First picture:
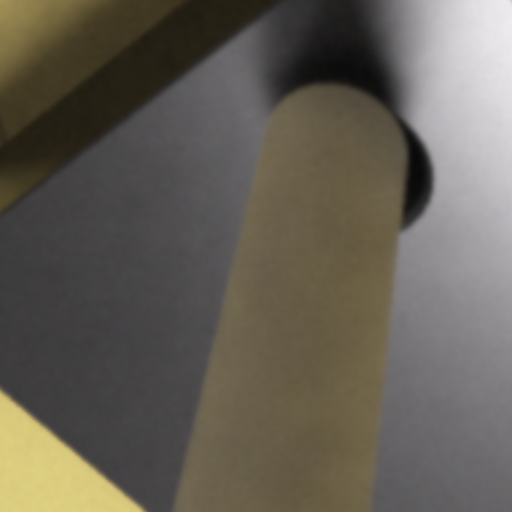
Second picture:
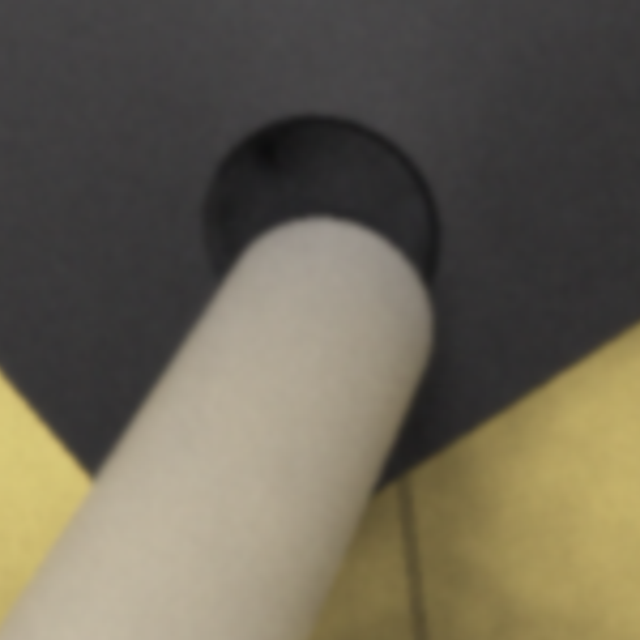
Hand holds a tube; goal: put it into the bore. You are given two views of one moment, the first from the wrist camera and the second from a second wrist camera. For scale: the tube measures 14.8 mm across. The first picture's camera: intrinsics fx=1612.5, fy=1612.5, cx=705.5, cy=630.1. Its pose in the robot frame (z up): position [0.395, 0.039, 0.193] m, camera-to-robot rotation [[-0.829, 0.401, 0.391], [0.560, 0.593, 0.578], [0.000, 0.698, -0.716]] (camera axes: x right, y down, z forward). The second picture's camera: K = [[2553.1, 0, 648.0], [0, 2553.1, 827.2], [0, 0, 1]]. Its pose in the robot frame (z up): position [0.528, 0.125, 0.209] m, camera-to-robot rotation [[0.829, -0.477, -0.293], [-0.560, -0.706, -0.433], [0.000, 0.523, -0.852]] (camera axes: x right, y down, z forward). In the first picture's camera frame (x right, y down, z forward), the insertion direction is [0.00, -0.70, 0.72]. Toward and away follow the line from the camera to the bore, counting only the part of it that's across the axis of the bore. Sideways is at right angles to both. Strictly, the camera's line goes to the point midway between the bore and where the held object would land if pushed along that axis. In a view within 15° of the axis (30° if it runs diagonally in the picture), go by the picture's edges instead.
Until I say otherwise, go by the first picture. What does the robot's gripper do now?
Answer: Tilt the tube's tail end 4.3° to the left, pivoting on its tip. Move the tube 0.0026 m to the right and 0.0042 m away from the viewer. Then push it straight in.
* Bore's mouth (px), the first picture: (355, 171)
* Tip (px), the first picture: (335, 151)
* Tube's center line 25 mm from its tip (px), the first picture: (314, 279)
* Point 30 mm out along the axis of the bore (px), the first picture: (307, 324)
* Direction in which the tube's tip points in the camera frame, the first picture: [-0.08, -0.70, 0.71]
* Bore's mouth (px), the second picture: (322, 233)
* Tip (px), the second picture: (328, 321)
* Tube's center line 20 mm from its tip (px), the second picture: (270, 430)
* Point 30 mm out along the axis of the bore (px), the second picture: (269, 391)
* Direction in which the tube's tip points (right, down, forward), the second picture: [0.08, -0.52, 0.85]
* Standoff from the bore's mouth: 0.0047 m
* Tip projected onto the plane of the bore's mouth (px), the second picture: (335, 298)
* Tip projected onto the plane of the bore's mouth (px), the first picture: (343, 129)
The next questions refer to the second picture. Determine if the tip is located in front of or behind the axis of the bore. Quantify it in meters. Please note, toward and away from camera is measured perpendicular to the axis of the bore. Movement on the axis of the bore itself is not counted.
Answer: Behind, 0.0043 m
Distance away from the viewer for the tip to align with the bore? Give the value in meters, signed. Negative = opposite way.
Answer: -0.0043
